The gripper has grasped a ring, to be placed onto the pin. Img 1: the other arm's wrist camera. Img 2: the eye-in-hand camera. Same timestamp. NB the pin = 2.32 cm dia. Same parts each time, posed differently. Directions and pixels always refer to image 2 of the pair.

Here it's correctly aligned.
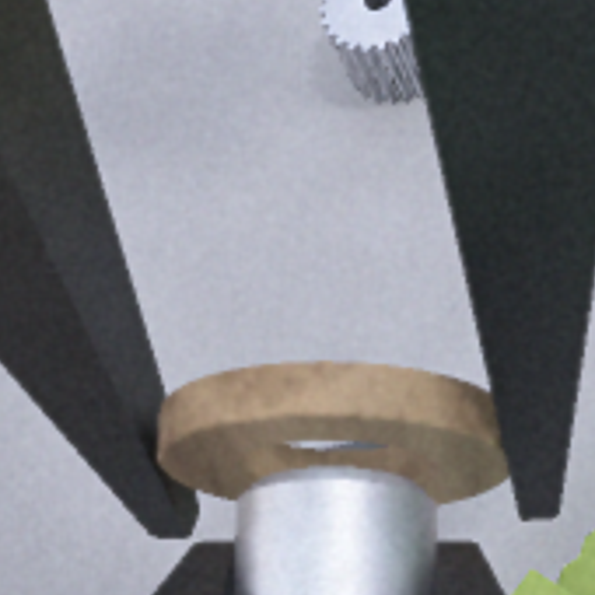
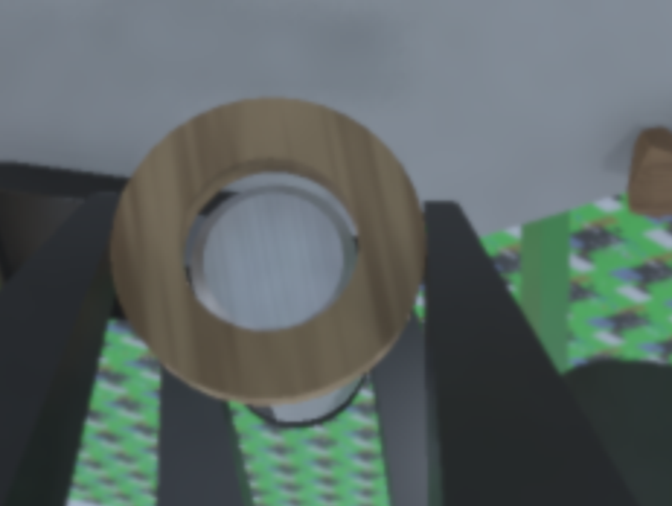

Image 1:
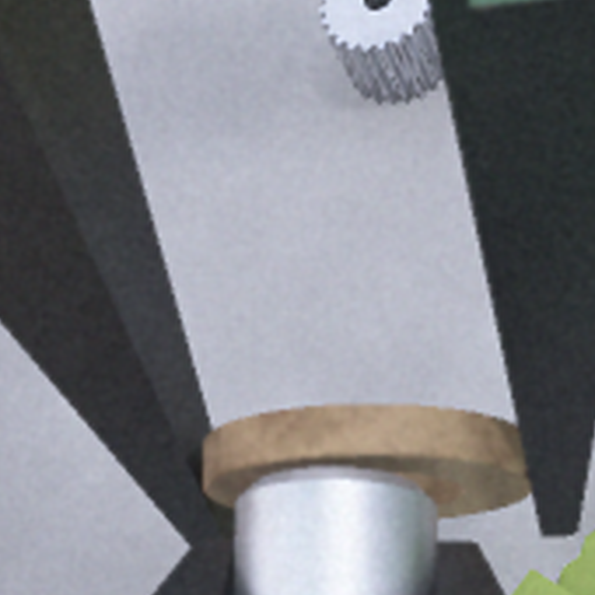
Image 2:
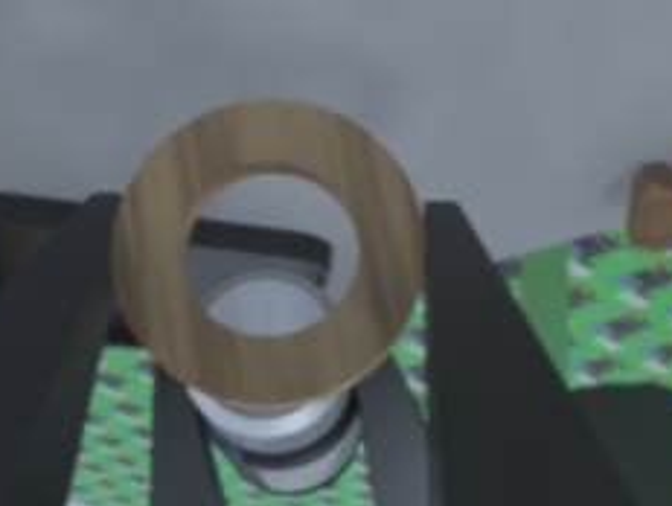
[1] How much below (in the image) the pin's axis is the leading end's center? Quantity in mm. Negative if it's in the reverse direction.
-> -12.2
